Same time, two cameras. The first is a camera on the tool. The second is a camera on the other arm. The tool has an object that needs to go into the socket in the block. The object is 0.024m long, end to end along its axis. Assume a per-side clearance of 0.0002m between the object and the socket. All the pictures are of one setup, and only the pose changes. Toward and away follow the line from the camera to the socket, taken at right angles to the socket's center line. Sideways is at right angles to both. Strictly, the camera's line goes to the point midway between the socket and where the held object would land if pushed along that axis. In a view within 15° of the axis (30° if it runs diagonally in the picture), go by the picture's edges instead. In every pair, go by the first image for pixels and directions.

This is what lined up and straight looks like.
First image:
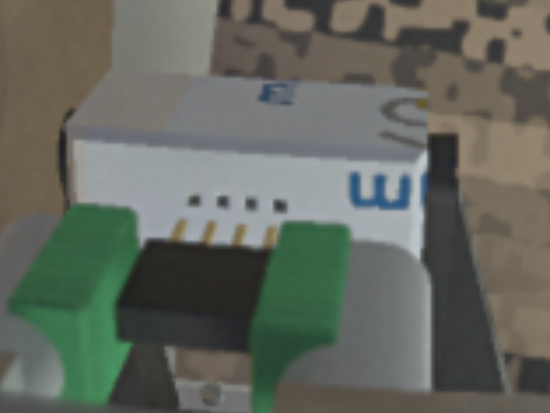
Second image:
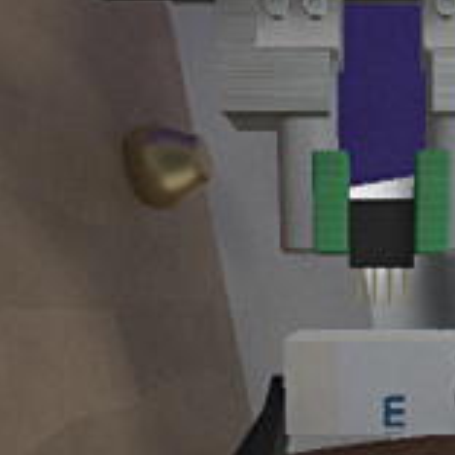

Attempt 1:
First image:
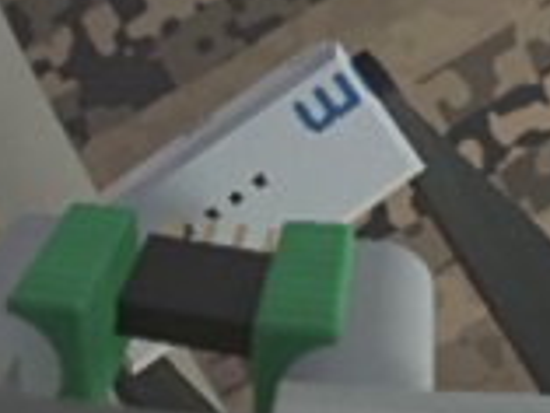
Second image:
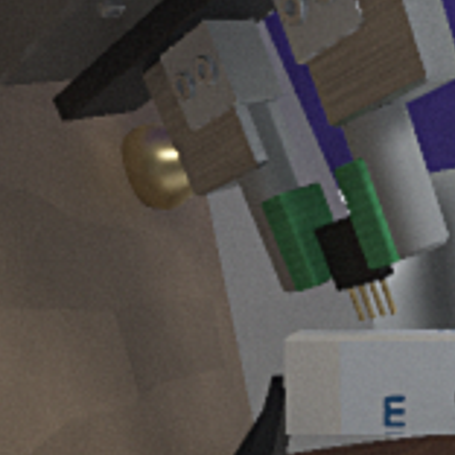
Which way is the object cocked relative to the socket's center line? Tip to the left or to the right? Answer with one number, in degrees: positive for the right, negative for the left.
+12
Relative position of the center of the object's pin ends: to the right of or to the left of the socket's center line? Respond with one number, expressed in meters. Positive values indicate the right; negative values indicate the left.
+0.0003
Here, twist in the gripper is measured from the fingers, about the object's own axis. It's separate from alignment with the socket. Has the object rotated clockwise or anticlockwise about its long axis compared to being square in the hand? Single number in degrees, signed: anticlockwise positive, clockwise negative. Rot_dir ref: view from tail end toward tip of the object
-6

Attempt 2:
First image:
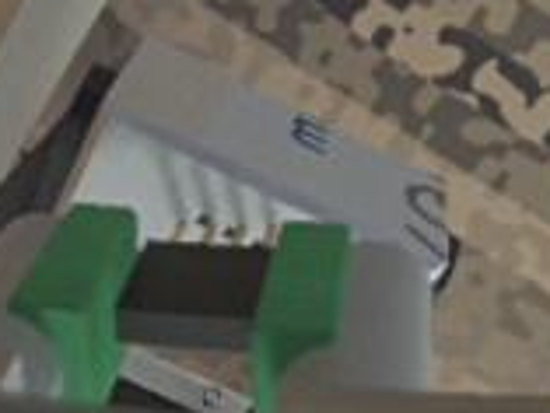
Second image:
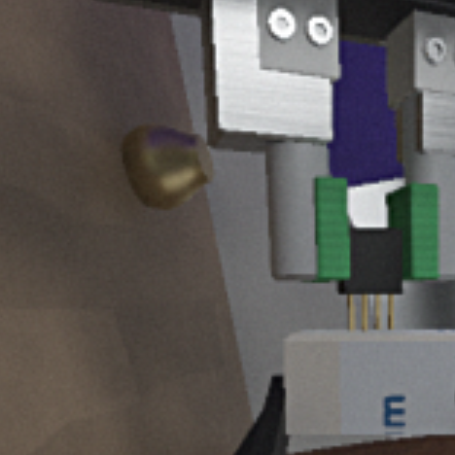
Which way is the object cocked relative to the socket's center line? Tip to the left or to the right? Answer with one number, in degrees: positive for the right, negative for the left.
+1
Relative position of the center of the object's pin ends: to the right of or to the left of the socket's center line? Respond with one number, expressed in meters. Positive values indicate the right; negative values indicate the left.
-0.0023
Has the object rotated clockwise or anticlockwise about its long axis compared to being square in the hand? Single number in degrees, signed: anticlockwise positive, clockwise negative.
+1

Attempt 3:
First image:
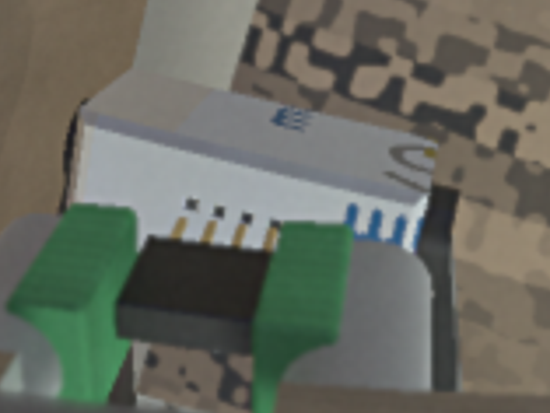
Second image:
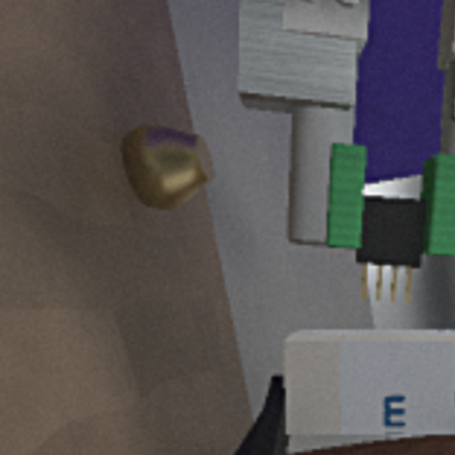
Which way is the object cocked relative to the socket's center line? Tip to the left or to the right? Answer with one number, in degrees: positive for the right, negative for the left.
-4
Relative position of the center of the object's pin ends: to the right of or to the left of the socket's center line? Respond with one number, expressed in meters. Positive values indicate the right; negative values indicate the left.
+0.0011
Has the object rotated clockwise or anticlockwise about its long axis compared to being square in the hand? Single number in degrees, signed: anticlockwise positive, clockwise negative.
-3

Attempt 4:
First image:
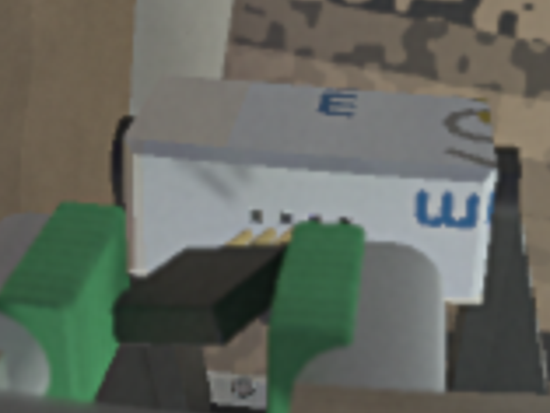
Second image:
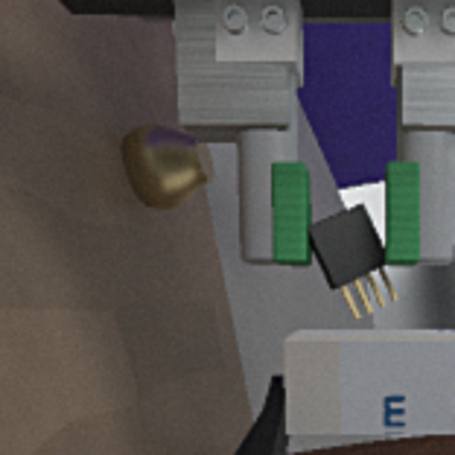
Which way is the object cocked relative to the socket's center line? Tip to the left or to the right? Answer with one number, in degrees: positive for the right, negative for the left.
+25
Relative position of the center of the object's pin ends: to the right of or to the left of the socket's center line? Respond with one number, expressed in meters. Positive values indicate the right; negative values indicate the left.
-0.0013
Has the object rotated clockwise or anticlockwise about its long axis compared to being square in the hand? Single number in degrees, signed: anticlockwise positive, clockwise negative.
+21
